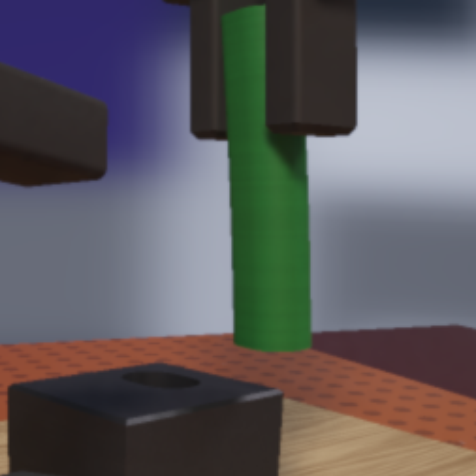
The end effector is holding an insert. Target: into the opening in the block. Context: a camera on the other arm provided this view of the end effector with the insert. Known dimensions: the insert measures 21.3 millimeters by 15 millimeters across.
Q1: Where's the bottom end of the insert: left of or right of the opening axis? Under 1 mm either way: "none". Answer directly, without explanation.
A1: right
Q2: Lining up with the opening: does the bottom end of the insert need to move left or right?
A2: left
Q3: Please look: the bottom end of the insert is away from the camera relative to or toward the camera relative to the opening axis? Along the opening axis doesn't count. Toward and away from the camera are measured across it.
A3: toward
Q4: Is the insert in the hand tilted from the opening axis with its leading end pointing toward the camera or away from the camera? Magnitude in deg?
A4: 0°
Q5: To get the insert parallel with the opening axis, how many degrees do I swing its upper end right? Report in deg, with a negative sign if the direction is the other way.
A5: 3
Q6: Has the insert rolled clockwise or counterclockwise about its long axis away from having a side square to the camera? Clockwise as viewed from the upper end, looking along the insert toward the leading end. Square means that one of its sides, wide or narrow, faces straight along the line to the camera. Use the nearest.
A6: counterclockwise
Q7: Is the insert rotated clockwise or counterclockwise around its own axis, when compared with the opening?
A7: clockwise
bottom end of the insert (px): [271, 344]
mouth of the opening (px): [160, 379]
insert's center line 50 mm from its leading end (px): [266, 133]
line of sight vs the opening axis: 78°
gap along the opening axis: 12.4 mm
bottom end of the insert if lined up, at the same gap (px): [161, 331]
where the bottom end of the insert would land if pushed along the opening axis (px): [269, 395]
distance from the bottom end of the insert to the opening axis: 30.6 mm
